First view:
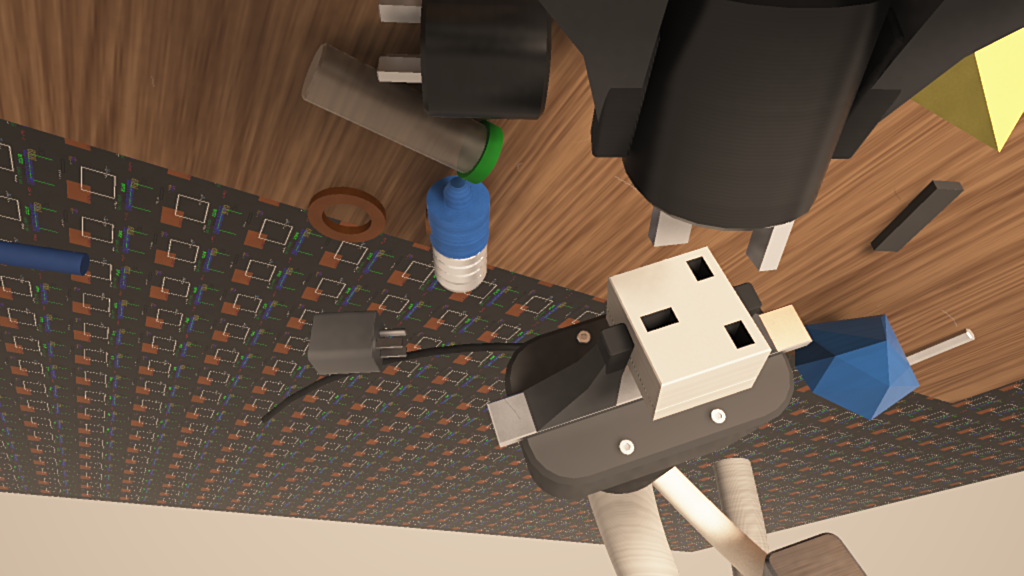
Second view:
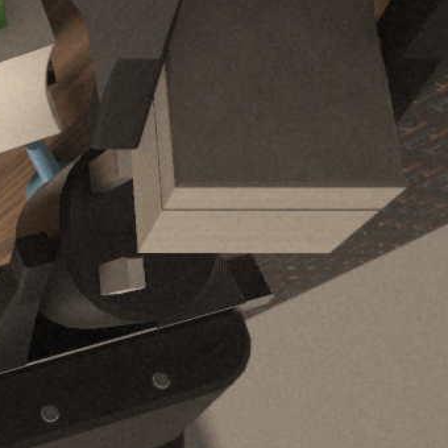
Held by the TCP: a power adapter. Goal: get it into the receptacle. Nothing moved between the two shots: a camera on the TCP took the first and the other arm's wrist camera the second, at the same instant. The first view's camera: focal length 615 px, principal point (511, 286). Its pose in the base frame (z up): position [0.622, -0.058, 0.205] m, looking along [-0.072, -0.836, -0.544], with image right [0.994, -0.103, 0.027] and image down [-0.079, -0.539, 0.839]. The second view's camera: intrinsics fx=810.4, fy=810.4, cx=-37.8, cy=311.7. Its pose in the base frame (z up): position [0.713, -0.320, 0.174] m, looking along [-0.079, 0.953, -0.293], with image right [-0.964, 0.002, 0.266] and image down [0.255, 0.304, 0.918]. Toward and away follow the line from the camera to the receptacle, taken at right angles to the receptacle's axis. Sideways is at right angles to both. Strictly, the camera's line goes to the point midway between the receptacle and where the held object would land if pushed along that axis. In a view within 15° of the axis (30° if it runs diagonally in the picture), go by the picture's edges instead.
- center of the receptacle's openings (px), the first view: (685, 311)
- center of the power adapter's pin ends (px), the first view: (698, 237)
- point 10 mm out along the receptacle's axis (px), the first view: (690, 290)
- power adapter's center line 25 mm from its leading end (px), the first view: (723, 137)
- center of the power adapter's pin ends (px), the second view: (175, 213)
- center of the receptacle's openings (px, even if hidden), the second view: (222, 153)
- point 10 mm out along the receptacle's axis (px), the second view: (204, 180)
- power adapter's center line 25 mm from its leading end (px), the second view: (127, 233)
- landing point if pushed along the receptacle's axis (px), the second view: (219, 140)
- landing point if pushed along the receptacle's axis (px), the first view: (682, 304)
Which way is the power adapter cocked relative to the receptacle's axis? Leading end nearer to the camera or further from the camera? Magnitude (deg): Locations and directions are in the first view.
17 degrees nearer
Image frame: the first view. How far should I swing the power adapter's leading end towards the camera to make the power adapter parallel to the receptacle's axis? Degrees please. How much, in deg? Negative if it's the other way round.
-17
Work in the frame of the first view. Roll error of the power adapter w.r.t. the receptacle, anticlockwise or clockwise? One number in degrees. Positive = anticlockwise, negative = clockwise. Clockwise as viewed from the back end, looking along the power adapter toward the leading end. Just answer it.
-6
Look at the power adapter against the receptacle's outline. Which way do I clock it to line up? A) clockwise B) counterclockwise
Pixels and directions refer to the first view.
B
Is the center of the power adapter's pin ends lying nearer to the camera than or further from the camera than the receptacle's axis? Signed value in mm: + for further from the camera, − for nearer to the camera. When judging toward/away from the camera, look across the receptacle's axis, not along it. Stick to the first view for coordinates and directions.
2
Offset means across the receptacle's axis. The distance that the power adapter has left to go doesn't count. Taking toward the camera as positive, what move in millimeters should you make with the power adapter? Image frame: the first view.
2 mm
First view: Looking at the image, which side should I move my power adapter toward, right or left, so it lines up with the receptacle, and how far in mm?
Right, 1 mm
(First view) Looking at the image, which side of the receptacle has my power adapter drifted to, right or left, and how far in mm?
Left, 1 mm
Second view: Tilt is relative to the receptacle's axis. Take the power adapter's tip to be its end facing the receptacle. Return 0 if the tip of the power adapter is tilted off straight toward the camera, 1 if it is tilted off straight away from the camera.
0
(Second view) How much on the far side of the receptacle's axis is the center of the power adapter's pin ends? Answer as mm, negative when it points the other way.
2
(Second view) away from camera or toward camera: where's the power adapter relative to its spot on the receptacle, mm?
away from camera, 2 mm
